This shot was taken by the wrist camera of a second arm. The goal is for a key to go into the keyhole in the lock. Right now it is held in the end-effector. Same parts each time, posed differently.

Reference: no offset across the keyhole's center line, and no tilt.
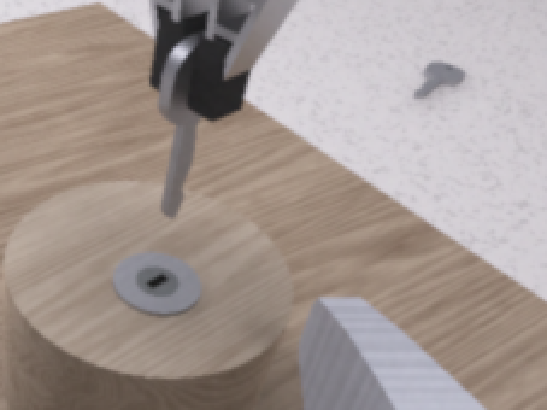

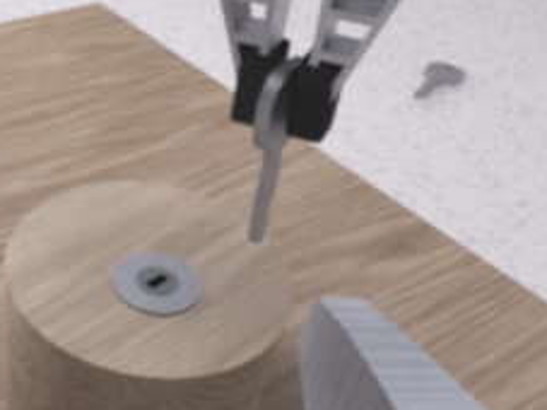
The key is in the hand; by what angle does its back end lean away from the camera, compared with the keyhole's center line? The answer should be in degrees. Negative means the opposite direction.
2
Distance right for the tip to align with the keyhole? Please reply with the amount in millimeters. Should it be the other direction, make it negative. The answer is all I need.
-22.8
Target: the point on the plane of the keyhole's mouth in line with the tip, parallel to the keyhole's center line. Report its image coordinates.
(240, 289)

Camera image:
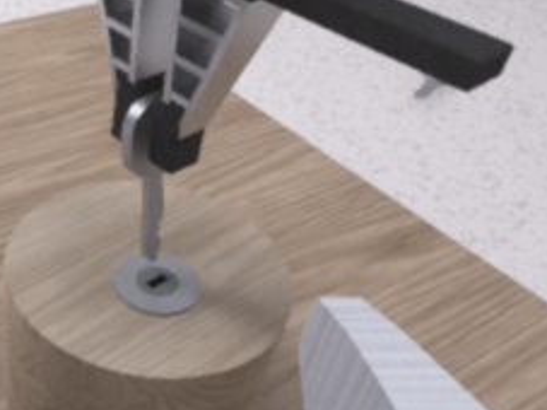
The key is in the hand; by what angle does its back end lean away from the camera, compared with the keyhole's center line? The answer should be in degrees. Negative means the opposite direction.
3
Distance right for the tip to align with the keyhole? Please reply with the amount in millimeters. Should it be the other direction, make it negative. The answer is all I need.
2.9
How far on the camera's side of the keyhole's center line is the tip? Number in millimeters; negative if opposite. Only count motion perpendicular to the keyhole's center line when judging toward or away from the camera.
-4.6
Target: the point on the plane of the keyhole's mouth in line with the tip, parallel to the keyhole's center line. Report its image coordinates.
(149, 268)
